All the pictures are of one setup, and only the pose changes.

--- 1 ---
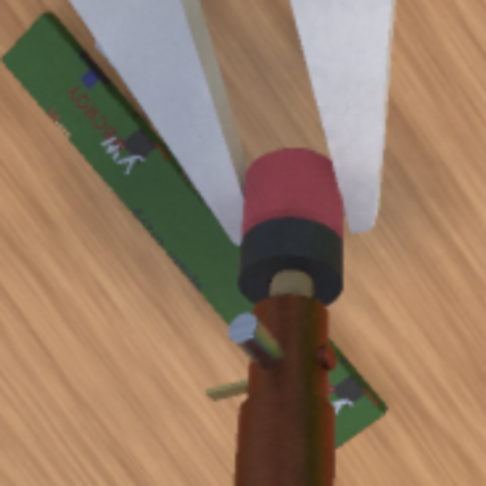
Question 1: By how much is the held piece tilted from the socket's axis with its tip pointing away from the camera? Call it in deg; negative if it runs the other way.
2
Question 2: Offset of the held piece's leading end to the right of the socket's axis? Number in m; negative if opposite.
0.0002
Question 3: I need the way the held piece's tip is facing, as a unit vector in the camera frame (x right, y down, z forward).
[0.00, -0.82, 0.57]

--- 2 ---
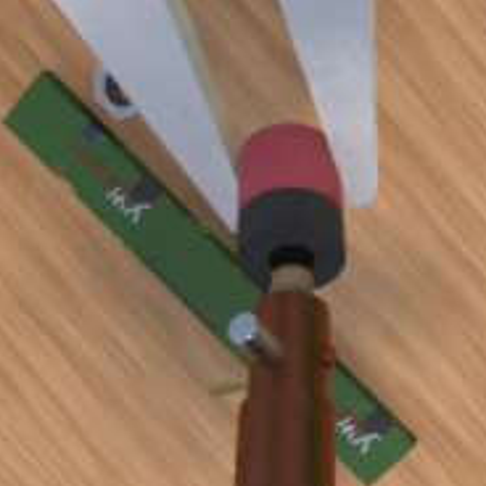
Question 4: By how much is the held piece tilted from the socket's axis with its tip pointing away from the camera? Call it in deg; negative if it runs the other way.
-5
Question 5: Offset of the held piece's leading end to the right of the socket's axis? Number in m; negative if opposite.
0.0001
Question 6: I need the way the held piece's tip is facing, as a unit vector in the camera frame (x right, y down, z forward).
[0.00, -0.84, 0.54]
